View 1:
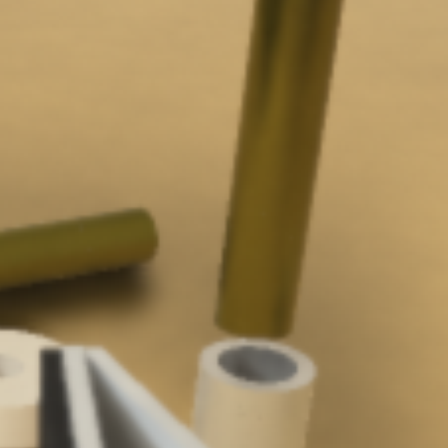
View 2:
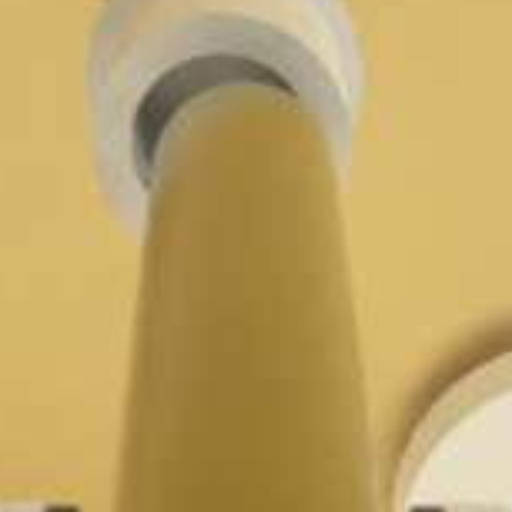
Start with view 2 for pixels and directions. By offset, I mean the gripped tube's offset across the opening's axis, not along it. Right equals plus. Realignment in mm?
-2.1 mm
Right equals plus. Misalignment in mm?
2.1 mm
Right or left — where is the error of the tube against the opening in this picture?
Right
